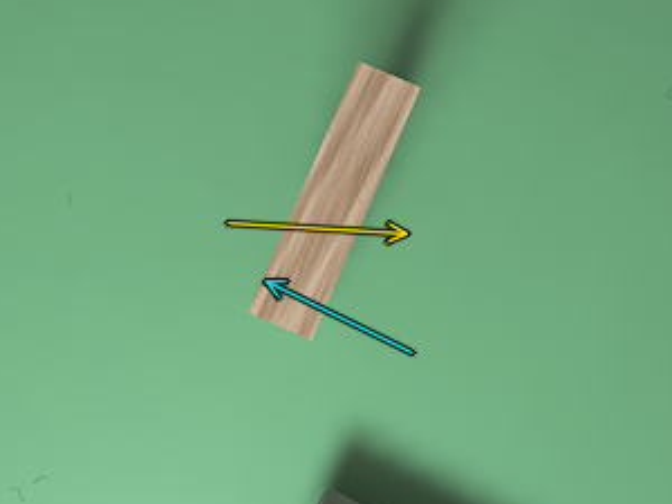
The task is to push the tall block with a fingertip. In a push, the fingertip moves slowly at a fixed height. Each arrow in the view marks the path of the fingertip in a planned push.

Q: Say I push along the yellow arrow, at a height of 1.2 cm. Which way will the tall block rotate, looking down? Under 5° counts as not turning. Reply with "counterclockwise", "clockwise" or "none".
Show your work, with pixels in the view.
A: The push goes from (228, 223) to (406, 233).
In the view, it goes mostly right.
The center of mass is at (337, 211). Projected to the push's height, it's at (339, 218).
The push's line passes below the center of mass.
Pushing right, below the center of mass, turns it counterclockwise.
Answer: counterclockwise
